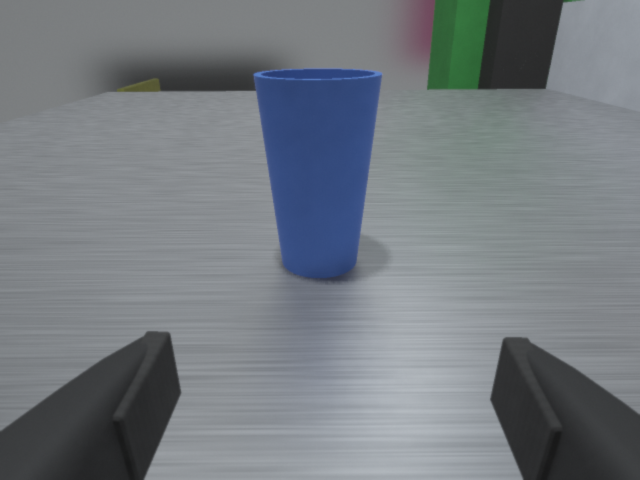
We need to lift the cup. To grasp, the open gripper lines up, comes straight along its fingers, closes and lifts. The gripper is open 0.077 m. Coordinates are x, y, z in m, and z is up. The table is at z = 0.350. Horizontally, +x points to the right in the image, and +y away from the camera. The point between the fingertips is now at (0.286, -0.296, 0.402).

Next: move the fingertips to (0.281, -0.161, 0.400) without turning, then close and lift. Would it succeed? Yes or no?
No

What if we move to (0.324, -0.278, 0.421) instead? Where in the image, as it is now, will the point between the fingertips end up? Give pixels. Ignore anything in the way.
(478, 259)

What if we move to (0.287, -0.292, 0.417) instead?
(336, 303)

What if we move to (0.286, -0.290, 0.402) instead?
(333, 350)

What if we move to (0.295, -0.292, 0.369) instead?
(366, 447)

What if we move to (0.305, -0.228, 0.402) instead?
(378, 242)

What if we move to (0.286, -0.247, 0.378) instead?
(329, 325)

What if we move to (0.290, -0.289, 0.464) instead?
(356, 92)
